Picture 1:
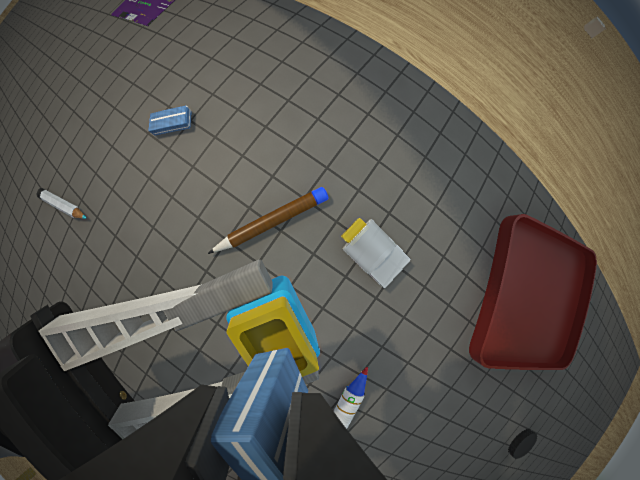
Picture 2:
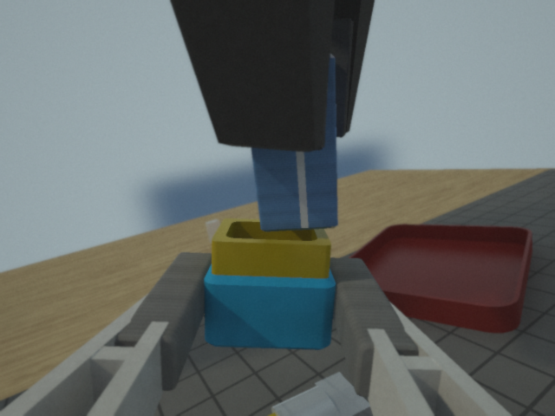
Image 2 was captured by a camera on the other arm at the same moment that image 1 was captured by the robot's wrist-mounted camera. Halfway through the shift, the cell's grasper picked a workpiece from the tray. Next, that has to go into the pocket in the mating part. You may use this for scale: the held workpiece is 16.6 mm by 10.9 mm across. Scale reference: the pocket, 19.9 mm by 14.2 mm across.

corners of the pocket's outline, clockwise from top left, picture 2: (232, 220), (311, 223), (318, 241), (224, 237)
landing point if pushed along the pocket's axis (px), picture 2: (298, 231)
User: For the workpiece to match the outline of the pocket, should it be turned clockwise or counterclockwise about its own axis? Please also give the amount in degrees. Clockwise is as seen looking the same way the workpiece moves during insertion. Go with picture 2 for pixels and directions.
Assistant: counterclockwise, 4°
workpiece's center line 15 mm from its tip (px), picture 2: (294, 157)
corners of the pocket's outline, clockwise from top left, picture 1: (236, 334), (281, 316), (309, 367), (268, 382)
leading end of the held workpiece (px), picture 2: (299, 220)
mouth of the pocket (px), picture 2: (272, 230)
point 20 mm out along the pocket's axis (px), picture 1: (274, 398)
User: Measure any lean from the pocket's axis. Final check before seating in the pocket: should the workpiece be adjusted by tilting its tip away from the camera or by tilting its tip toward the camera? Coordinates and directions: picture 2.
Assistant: It should be adjusted by tilting its tip 12° toward the camera.
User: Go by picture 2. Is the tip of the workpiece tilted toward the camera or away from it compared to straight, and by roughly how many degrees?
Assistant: Away from the camera, 12°
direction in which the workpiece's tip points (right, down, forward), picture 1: [0.11, -0.15, 0.98]
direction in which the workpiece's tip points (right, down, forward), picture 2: [0.09, 0.91, 0.41]
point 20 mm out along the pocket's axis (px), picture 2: (275, 142)
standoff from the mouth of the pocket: 0.0026 m
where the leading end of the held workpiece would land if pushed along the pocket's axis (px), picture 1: (282, 367)
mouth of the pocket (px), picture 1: (274, 352)
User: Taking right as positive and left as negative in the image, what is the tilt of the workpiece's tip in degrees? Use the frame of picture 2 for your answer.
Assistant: 7°
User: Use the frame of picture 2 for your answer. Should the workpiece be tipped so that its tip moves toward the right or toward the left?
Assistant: Its tip should move toward the left.
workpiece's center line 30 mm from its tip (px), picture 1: (252, 448)
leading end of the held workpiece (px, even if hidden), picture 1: (282, 372)
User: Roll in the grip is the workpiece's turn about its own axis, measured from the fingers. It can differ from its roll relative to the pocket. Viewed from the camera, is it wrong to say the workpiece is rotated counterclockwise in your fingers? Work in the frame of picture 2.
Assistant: No
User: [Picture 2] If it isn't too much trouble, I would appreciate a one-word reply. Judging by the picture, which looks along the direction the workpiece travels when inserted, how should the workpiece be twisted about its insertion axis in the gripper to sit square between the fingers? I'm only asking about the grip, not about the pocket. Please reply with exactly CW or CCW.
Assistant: CW
